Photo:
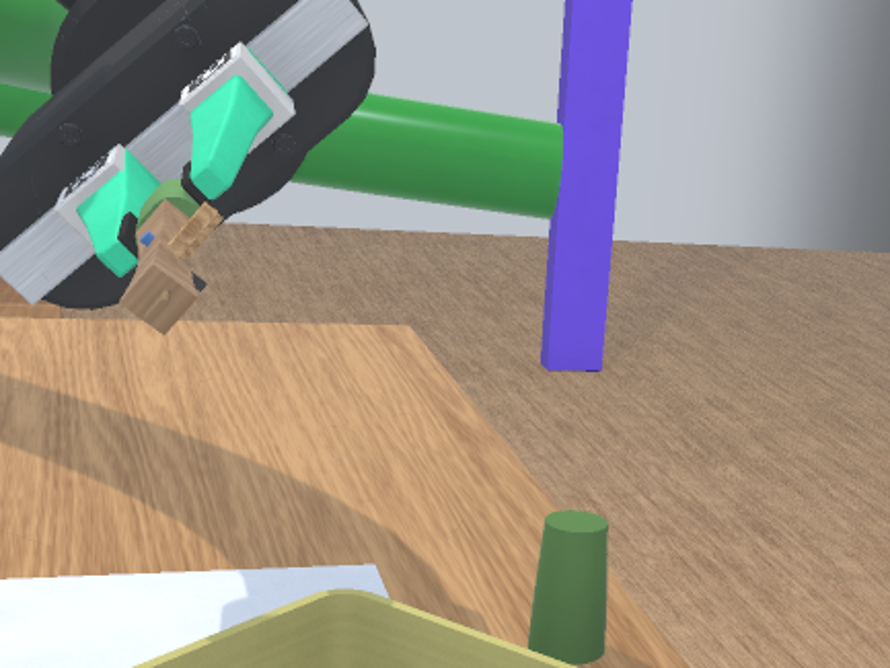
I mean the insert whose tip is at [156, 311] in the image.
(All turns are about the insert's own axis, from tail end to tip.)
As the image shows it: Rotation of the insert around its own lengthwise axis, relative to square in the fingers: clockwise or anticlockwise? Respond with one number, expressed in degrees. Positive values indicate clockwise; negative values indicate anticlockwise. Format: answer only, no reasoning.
-8

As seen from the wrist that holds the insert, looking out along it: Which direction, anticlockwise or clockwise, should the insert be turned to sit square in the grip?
anticlockwise
